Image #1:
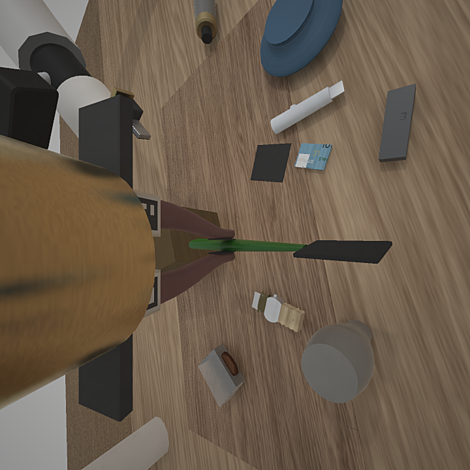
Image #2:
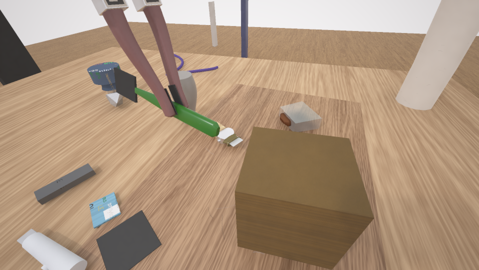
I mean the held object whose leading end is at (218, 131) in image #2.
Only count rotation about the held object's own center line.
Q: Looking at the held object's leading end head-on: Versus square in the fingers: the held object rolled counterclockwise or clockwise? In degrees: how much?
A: Clockwise, 13°

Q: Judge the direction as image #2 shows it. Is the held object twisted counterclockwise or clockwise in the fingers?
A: Clockwise

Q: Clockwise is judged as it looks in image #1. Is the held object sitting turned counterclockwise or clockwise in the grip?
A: Counterclockwise
